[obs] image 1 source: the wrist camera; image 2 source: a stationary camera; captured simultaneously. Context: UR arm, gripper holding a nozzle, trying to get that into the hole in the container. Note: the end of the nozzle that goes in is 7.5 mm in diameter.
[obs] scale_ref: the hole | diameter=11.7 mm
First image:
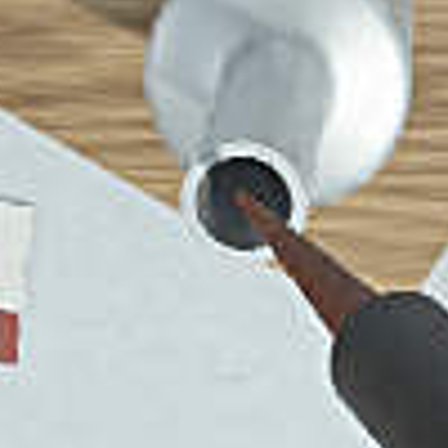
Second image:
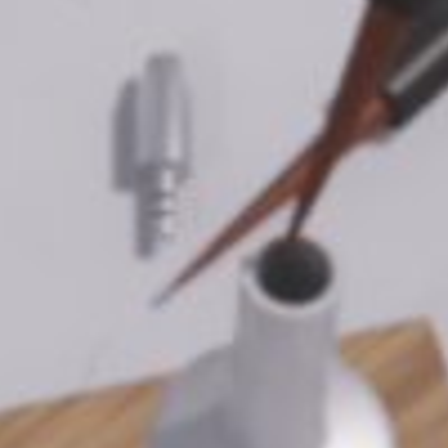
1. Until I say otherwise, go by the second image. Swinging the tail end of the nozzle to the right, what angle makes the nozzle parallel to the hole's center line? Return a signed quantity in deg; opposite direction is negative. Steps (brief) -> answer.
Tip at (284, 250)
30 mm back along its center line: (348, 105)
If it were straight, that would be at (297, 145)
The difference has a component of 45.9 px to the right
At about 7.3 px/mm, that's 45.9 / 7.3 = 6.3 mm
Its tail end leans asin(6.3 / 30) = 12° that way, so its tip points to the left
So: -12
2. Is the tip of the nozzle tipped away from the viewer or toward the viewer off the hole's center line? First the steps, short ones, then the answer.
If it were straight, the nozzle would be seen about 29° from end-on
It's seen about 47° from end-on
Its tail end leans 47 - 29 = 18° away from the viewer, so its tip points toward the viewer
So: toward
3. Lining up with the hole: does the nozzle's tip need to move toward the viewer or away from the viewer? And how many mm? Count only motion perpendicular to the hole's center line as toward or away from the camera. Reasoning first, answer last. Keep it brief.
The second image: tip at (284, 250), hole at (293, 270)
The first image: tip at (241, 196), hole at (243, 203)
Let g be the gap along the axis, d the offset away from the second image's camera, and s the offset to the right in the second image
s ≈ -1.6 mm
In the second image it looks 2.7 mm out along the axis: 0.48 g + 0.88 d = 2.7
In the first image it looks -0.7 mm out along the axis: 0.31 g - 0.76 d + 0.57 s = -0.7
Solving: g = 3.5 mm, d = 1.2 mm
So: 1.2 mm toward
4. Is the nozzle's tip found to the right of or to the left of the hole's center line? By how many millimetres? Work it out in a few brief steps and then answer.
Tip at (284, 250), hole at (293, 270)
Gap along the axis ≈ 3.4 mm
Pushed straight in, it lands at (283, 261)
Its miss has a component of 10.8 px to the left
Scale that way ≈ 6.98 px/mm
Offset = 10.8 / 6.98 = 1.5 mm
So: 1.5 mm left
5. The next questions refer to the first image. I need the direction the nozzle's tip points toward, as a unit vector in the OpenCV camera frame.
[-0.35, -0.44, 0.83]
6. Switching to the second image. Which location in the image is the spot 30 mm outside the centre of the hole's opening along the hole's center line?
(306, 166)
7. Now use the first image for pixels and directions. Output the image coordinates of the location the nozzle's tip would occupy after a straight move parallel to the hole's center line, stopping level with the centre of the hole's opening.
(243, 187)
